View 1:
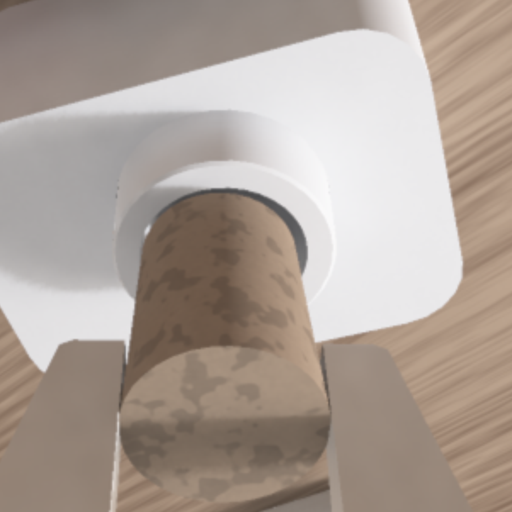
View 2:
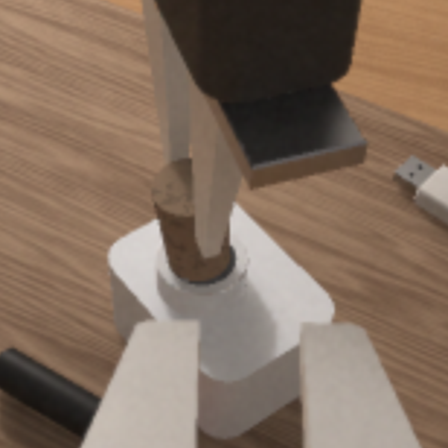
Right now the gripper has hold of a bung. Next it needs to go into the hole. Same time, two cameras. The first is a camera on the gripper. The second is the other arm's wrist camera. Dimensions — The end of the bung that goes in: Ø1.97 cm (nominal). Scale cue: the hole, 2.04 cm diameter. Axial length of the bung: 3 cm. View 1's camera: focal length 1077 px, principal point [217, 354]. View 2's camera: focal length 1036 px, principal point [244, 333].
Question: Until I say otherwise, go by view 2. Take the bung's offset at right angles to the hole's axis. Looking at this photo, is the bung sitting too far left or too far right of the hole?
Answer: It's sitting too far left.
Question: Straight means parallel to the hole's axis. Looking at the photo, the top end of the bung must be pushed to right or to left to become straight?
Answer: right
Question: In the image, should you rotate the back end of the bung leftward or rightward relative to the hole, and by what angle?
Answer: Rightward, 5°
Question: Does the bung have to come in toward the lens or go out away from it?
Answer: out
